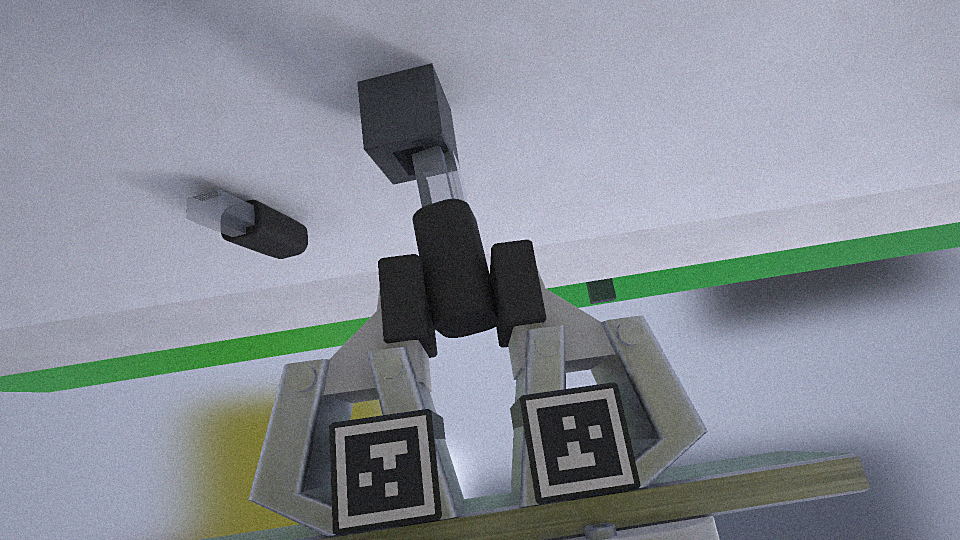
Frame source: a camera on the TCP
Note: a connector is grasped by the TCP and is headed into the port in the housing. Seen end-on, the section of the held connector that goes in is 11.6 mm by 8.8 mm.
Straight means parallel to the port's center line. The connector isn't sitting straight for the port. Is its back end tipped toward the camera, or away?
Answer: Toward
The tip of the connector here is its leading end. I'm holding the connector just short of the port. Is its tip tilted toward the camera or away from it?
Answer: Away from the camera.
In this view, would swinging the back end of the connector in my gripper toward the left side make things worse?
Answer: No
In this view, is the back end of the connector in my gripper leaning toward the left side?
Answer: No
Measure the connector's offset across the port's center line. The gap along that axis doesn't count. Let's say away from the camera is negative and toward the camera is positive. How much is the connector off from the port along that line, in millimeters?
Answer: +1.1 mm
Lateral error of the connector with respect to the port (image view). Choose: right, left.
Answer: Right
